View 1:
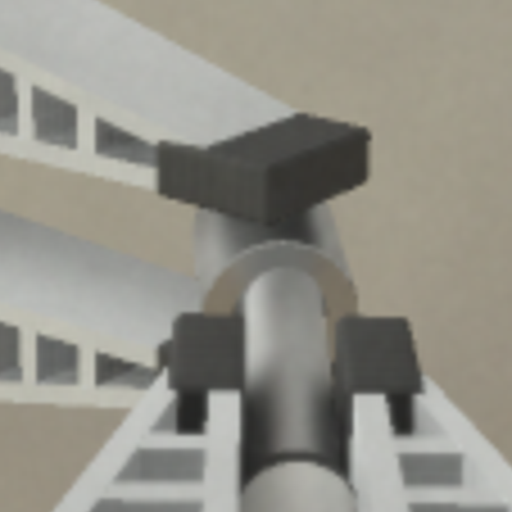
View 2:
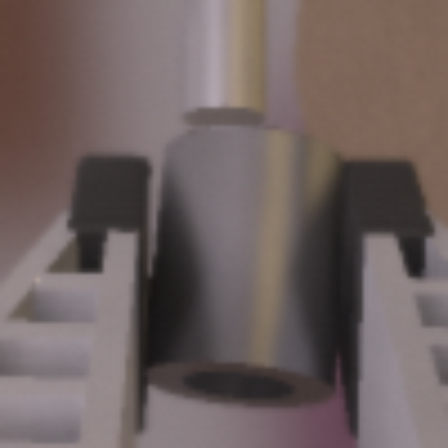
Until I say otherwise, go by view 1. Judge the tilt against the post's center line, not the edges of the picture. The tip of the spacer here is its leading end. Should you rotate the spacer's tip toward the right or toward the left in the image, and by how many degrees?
Toward the left, 4.1°
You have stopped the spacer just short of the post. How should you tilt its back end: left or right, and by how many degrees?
Right, 4.1°
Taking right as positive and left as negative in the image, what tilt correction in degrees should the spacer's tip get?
-4.1°
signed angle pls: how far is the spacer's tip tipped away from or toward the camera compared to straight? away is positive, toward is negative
+4.7°
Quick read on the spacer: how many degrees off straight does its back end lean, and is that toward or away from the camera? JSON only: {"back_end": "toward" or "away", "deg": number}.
{"back_end": "toward", "deg": 4.7}
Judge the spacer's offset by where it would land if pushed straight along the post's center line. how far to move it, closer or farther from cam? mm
closer, 3 mm
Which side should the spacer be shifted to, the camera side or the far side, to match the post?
The camera side, 3 mm.
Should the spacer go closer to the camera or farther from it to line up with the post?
Closer
